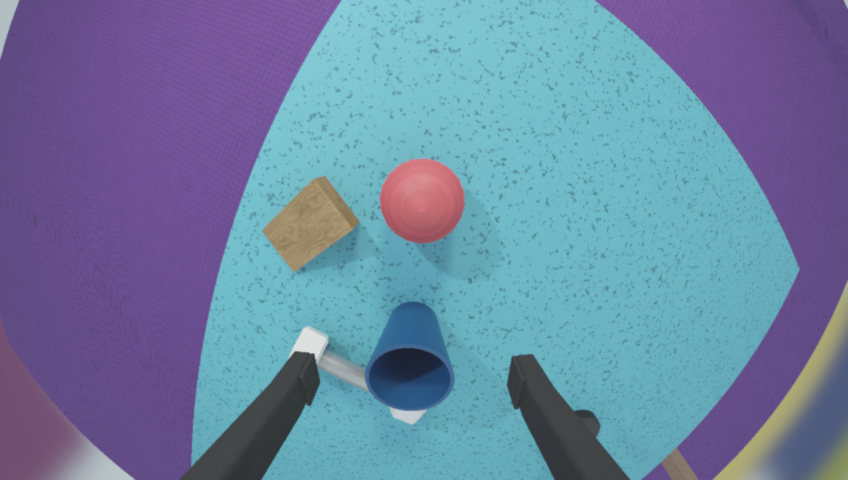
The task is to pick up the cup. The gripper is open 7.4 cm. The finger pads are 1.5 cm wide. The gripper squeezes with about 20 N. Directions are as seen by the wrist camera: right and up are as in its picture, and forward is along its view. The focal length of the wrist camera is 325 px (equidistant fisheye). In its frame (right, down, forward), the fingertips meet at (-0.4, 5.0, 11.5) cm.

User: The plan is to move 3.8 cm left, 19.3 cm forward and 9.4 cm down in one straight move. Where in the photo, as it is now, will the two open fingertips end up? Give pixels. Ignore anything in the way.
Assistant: (347, 378) and (418, 381)

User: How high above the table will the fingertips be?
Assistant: 5.1 cm

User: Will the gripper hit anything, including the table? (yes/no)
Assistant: yes

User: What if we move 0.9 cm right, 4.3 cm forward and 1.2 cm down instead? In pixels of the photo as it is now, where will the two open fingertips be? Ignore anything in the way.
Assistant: (360, 360) and (503, 360)

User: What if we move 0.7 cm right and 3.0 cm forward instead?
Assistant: (350, 345) and (507, 346)
